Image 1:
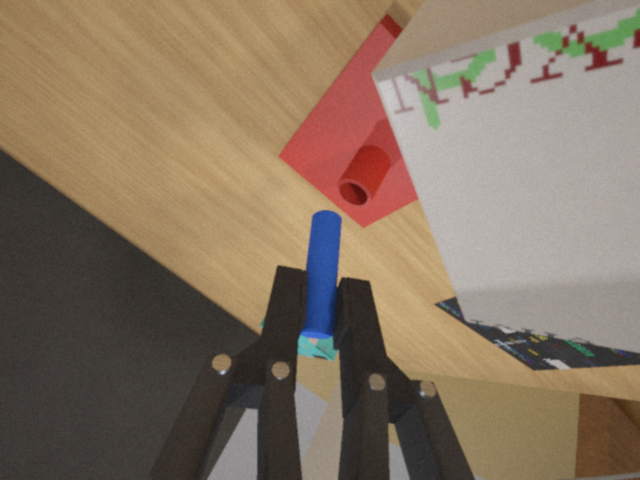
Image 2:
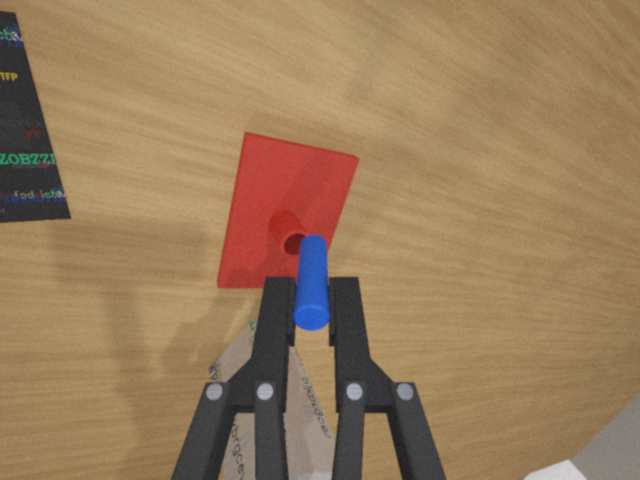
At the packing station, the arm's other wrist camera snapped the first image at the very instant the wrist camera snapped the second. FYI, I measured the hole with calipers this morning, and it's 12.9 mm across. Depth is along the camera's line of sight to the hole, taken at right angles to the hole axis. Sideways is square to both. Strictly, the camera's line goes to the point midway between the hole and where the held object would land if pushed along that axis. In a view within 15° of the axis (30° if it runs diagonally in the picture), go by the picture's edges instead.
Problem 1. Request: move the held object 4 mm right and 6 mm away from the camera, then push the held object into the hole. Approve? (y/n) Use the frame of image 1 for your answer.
No. That move goes the wrong way. Swing the held object's back end 22 degrees left, pivoting on its tip. Move the held object 4 mm right and 6 mm toward the camera. Then guide it straight in.
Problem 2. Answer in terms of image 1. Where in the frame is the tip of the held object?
(327, 216)
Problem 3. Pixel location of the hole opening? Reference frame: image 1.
(353, 194)
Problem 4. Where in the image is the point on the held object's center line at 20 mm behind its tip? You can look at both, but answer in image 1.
(322, 260)
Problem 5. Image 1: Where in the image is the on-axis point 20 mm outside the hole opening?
(332, 228)
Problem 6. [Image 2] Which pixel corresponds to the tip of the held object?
(313, 245)
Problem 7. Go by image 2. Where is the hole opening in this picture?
(296, 244)
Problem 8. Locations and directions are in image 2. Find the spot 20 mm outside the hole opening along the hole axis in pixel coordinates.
(309, 266)
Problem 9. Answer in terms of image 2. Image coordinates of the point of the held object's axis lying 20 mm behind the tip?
(312, 270)
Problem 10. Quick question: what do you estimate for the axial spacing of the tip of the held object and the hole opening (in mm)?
12
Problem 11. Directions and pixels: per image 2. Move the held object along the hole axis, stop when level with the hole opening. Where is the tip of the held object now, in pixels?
(304, 232)
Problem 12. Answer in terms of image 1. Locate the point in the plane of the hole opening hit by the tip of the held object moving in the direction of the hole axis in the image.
(339, 196)
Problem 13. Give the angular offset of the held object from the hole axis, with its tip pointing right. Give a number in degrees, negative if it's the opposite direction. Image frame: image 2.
19
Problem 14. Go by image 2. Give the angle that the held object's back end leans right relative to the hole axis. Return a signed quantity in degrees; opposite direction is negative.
-19
